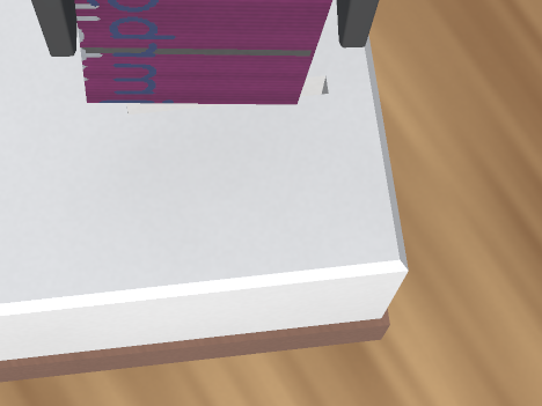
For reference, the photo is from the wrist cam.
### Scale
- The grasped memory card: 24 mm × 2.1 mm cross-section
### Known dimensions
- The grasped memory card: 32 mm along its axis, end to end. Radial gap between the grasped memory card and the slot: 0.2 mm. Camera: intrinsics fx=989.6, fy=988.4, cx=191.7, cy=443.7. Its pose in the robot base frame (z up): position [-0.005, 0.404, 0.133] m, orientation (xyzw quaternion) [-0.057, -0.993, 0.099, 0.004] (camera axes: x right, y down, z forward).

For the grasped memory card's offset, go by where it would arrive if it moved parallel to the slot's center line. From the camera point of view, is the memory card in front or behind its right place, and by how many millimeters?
In front, 4 mm
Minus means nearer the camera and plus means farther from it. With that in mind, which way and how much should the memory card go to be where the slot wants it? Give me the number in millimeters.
+4 mm
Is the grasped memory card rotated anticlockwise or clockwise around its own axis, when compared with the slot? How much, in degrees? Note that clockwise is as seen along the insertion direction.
clockwise, 5.7°
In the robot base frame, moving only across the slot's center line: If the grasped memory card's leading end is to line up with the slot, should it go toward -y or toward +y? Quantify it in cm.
-y, 0.3 cm
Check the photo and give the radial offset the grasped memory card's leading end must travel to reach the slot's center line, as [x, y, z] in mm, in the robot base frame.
[-4.6, -2.9, 0.0]
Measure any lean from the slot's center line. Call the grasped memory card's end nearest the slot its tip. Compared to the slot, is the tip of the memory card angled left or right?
Left.
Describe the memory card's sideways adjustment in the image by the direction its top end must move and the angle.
Left, 3.2°
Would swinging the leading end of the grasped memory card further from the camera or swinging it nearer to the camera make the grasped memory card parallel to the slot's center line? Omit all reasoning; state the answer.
nearer
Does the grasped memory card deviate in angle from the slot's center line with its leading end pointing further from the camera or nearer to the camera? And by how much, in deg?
further, 4.6°
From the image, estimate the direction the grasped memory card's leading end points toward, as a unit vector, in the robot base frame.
[0.04, -0.09, -1.00]
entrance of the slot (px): [227, 95]
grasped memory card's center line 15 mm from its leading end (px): [200, 25]
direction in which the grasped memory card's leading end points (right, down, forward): [-0.05, 0.12, 0.99]
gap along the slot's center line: 0.6 cm
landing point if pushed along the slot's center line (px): [192, 121]
